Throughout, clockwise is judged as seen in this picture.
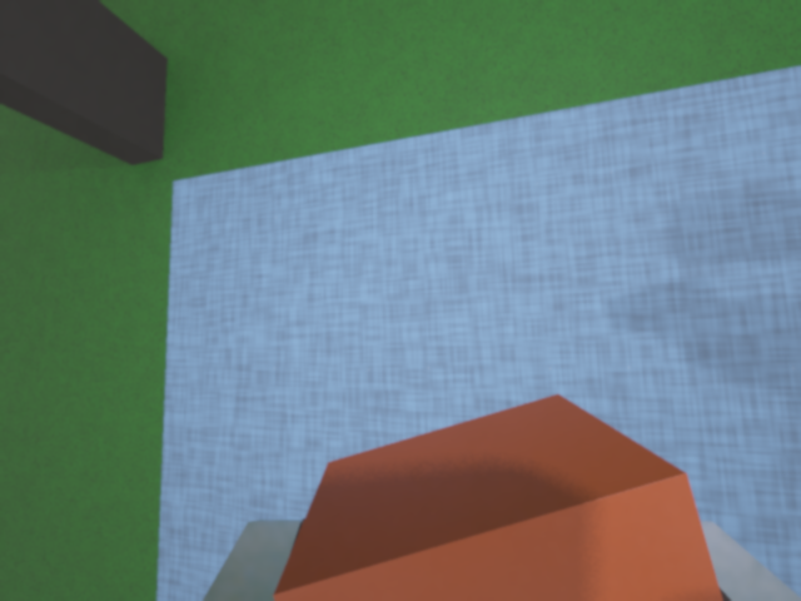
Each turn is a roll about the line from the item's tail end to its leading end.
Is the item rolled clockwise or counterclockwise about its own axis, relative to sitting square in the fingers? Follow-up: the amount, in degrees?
counterclockwise, 17°
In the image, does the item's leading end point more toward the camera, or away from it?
away
